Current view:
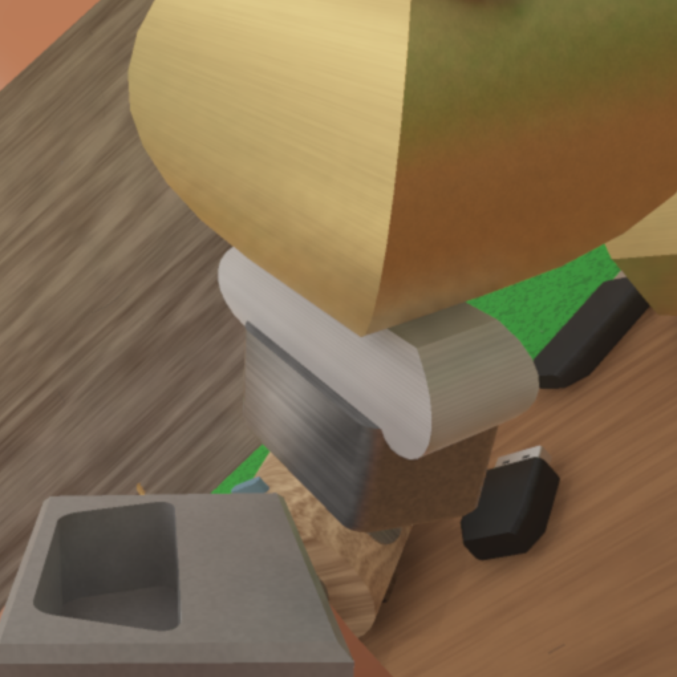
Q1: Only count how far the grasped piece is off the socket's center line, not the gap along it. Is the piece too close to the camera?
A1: No.
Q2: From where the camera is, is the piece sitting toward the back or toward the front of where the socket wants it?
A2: back
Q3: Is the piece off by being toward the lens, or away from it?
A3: Away from the lens, 13 mm.
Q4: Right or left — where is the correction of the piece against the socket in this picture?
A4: Left
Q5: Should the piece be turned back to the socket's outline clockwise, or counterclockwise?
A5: clockwise
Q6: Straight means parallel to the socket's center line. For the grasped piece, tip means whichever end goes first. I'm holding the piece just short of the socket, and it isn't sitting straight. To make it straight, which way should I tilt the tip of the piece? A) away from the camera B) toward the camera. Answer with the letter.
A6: B
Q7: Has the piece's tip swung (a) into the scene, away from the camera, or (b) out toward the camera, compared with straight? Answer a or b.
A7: a
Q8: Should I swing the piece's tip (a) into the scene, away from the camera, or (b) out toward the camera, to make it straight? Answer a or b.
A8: b
